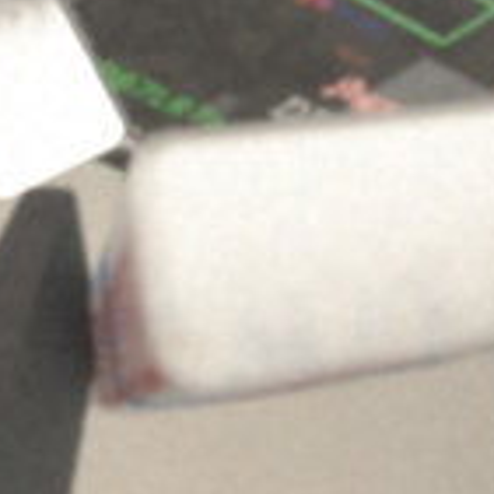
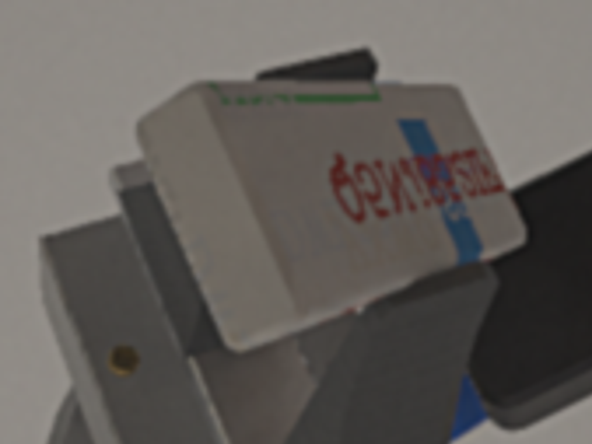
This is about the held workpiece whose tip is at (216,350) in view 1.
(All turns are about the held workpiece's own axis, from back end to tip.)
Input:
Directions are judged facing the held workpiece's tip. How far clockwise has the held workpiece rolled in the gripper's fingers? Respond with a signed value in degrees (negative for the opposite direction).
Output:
+10
